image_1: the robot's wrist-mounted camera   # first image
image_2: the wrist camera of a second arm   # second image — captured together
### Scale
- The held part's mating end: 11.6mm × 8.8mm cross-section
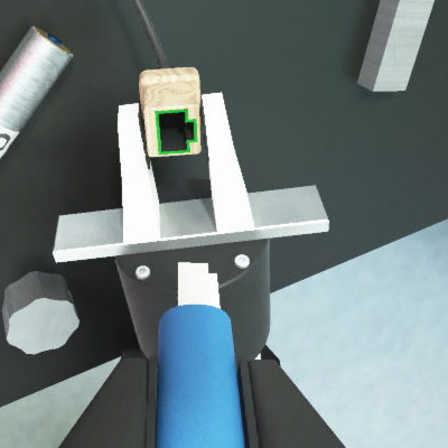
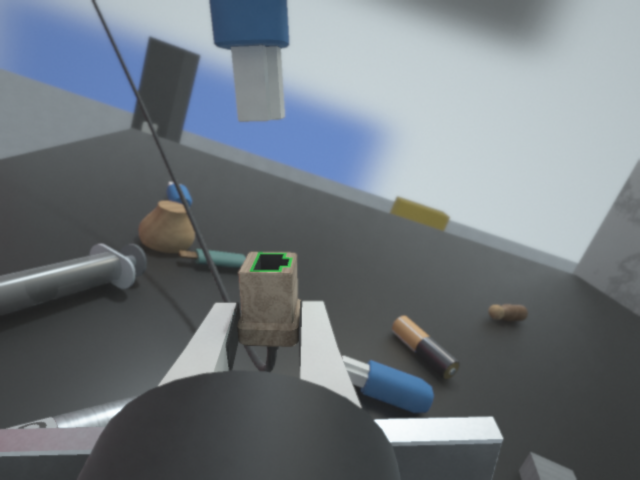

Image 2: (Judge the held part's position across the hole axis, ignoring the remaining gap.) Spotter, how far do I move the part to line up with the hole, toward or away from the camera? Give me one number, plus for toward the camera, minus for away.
-15.7 mm

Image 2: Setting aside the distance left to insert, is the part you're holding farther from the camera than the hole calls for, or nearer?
Nearer

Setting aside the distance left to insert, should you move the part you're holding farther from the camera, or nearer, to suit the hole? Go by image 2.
Farther

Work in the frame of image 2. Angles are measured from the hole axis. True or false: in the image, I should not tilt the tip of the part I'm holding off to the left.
False

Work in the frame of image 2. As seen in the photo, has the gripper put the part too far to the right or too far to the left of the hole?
It has put it too far to the left.

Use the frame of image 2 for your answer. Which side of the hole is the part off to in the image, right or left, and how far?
Left, 0.8 mm
